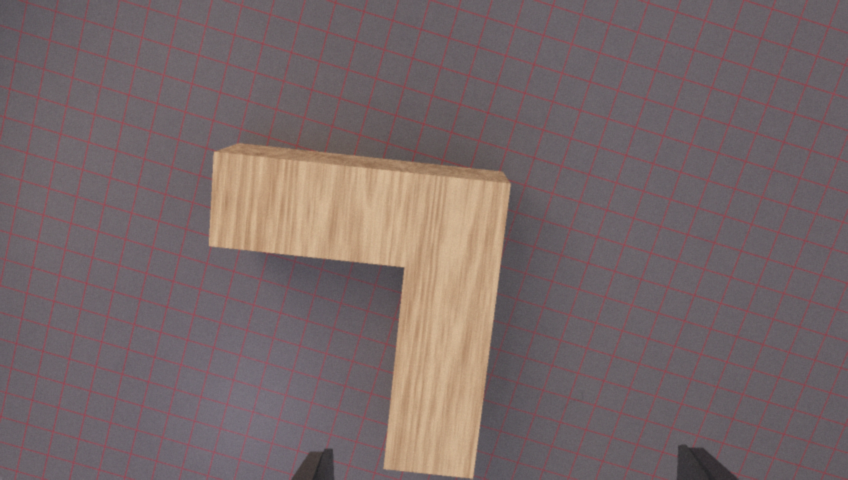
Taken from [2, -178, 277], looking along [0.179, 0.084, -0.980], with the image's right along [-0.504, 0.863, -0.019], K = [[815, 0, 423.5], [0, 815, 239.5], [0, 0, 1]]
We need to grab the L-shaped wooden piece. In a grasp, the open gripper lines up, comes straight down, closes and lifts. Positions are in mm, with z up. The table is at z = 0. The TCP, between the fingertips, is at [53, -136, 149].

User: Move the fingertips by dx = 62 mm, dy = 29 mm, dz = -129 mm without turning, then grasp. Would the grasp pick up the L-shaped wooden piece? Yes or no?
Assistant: No

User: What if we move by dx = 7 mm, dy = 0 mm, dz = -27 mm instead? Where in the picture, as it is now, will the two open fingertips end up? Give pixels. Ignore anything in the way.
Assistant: [334, 433] and [618, 430]

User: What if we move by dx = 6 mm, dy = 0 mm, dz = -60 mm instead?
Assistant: [352, 374] and [591, 371]
